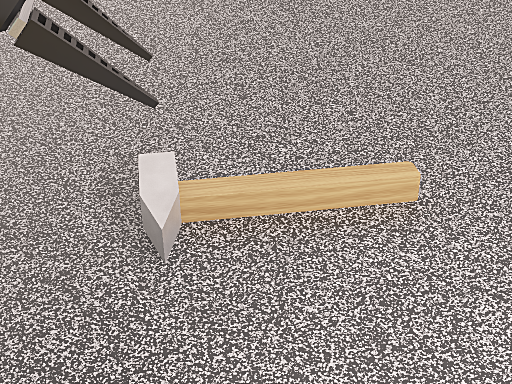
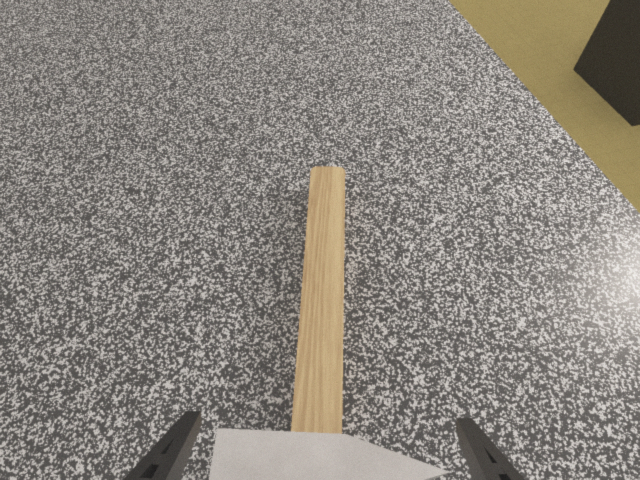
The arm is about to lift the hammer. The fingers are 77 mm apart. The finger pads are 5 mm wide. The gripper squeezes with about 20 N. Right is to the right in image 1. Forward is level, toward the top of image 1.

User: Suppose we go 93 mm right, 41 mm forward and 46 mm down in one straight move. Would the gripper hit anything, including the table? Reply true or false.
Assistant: false
